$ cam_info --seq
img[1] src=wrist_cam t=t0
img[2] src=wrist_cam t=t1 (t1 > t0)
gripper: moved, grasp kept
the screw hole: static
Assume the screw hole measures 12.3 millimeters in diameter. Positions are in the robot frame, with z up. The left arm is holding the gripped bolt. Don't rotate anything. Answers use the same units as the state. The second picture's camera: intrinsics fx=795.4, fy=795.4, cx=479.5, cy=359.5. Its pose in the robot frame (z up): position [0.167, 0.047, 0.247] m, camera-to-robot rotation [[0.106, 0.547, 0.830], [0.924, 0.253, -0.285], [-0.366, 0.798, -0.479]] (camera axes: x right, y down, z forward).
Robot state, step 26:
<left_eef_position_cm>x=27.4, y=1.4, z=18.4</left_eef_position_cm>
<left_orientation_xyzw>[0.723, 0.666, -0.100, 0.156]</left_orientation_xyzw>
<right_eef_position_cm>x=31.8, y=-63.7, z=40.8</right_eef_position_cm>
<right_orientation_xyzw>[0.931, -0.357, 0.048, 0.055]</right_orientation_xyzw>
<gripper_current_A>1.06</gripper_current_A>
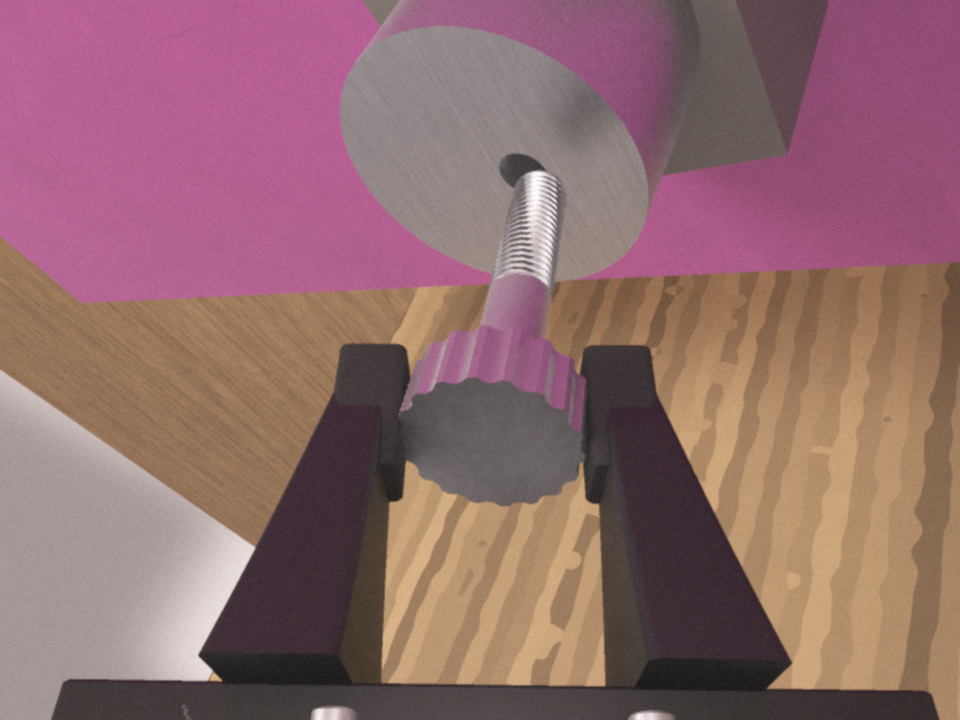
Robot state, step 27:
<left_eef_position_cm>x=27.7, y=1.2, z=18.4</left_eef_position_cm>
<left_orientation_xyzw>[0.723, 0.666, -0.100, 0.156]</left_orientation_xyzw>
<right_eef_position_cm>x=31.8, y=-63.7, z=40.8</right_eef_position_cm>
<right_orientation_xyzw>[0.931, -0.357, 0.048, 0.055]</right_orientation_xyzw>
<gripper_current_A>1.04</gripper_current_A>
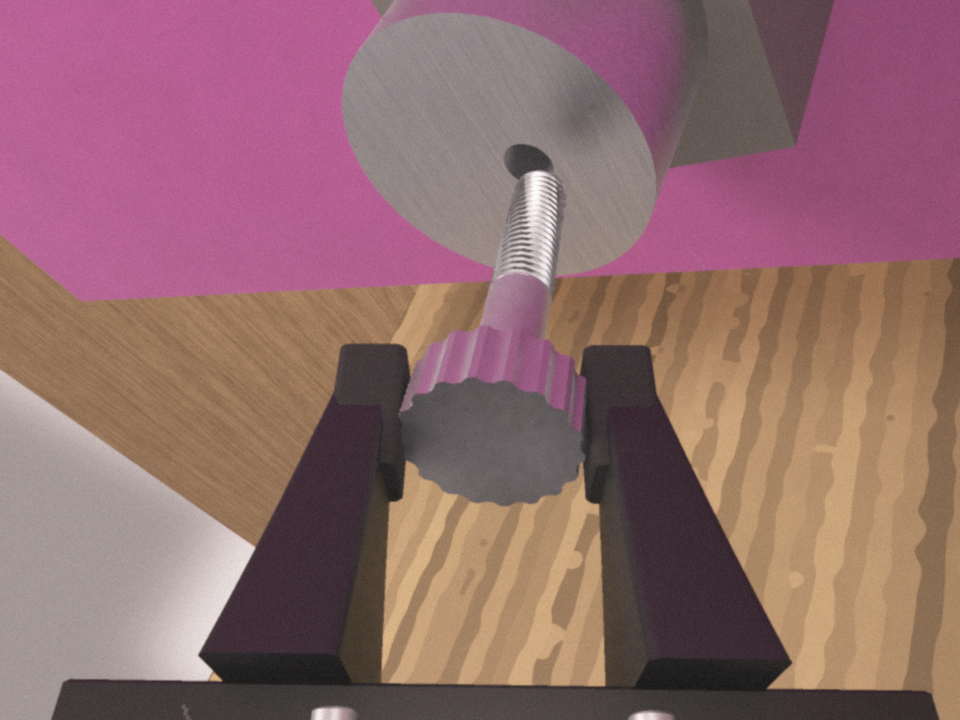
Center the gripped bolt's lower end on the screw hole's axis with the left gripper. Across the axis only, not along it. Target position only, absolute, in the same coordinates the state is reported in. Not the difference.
x=28.0, y=0.5, z=18.4

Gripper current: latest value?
1.04 A

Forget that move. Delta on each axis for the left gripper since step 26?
x=0.3, y=-0.2, z=0.0
